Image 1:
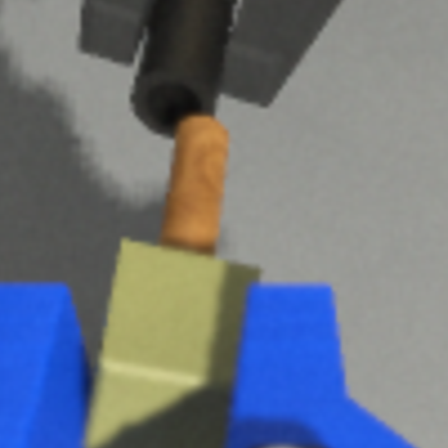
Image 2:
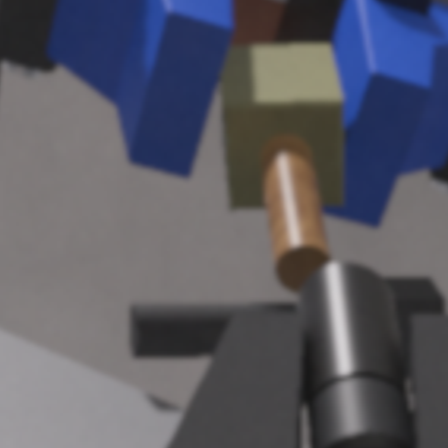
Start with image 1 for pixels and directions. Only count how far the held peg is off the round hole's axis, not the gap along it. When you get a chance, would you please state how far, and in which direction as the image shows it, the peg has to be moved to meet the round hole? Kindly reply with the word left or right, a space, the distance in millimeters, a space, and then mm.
left 4 mm
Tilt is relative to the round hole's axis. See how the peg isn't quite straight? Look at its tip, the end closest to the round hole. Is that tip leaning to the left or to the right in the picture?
Left
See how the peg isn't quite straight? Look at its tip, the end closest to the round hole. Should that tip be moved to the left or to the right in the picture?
Right
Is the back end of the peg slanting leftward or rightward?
It slants rightward.
